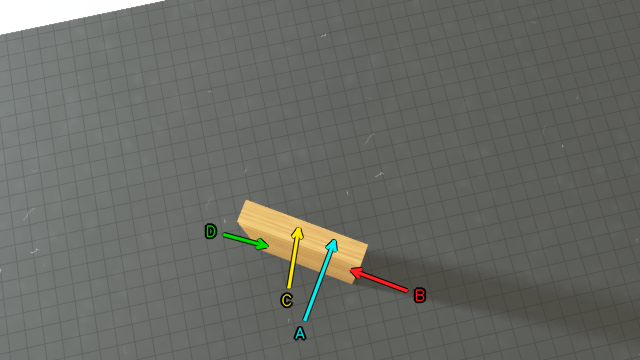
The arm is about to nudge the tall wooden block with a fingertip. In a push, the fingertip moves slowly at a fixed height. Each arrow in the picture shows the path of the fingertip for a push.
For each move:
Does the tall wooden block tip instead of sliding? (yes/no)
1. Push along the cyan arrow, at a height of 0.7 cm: no
